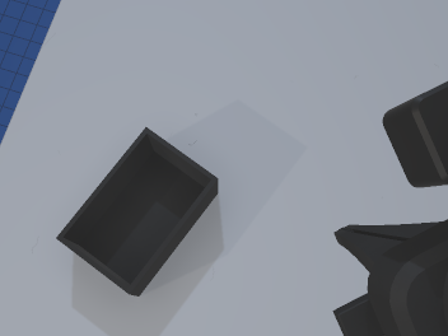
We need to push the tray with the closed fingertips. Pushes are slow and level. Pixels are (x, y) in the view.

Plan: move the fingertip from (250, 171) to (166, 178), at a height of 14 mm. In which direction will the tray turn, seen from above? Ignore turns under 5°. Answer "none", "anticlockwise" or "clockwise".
anticlockwise
